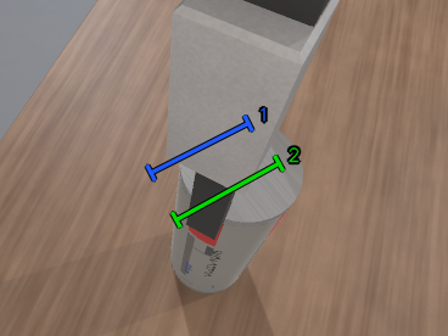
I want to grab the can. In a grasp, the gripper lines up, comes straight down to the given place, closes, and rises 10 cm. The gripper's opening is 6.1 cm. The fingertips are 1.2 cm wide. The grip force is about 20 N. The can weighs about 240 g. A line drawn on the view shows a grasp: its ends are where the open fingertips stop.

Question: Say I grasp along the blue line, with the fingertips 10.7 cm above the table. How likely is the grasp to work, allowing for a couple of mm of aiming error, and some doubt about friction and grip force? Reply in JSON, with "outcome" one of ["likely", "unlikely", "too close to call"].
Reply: {"outcome": "unlikely"}
